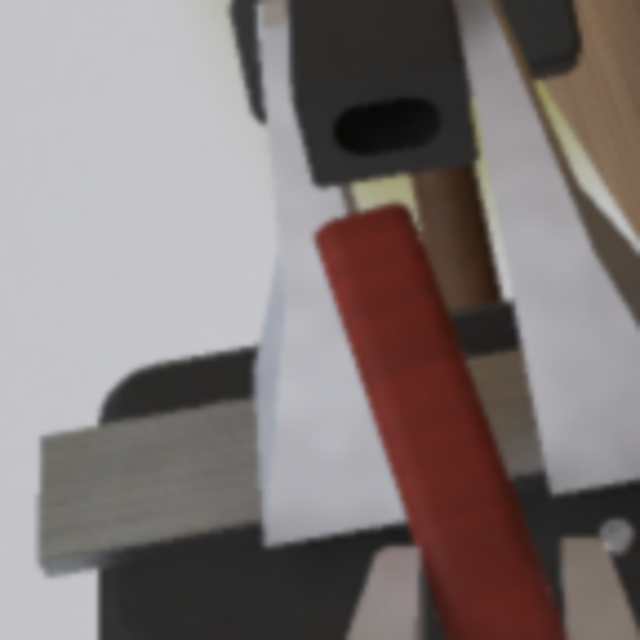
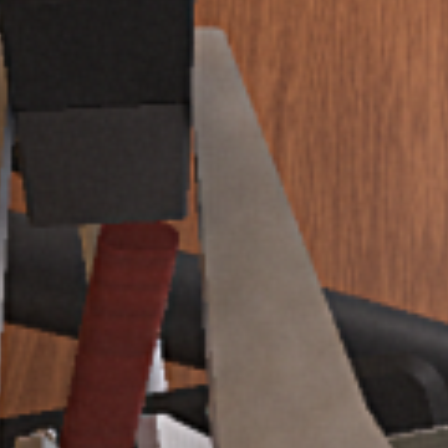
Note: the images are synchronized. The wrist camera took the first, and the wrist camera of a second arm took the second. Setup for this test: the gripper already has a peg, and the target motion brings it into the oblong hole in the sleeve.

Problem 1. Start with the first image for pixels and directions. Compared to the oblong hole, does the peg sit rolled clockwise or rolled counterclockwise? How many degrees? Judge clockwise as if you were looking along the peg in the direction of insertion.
clockwise, 2°
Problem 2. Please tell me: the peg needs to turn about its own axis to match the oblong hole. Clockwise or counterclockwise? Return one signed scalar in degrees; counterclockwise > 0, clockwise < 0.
2
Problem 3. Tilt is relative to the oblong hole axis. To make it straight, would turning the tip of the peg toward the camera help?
No
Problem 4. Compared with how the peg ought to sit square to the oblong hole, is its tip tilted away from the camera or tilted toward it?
Toward it
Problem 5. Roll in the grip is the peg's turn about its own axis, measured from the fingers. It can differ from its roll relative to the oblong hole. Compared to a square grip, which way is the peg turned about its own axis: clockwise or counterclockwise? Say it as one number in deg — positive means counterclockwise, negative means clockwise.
-2
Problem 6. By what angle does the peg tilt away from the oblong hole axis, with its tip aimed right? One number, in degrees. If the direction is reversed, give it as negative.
-12
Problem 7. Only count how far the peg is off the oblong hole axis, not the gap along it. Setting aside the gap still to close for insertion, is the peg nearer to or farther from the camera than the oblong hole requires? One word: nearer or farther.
farther
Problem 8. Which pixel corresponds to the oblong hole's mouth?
[387, 126]
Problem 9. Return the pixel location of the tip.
[362, 225]
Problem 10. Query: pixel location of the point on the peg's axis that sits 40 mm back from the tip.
[497, 609]
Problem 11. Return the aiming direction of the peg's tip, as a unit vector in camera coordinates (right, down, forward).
[-0.33, -0.83, 0.46]
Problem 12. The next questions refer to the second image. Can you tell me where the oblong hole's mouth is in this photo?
[106, 170]
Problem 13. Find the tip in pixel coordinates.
[139, 235]
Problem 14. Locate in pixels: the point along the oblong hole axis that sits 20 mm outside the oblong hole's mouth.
[111, 253]
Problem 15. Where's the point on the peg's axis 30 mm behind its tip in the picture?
[103, 410]
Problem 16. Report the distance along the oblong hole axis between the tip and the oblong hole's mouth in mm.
13 mm
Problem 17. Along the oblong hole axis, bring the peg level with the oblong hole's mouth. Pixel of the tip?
[138, 180]
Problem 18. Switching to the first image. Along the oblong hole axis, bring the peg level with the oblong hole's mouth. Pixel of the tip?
[356, 144]
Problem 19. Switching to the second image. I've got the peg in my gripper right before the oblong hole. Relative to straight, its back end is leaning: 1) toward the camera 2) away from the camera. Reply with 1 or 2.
1
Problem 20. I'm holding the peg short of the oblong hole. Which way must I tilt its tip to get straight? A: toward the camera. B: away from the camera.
A
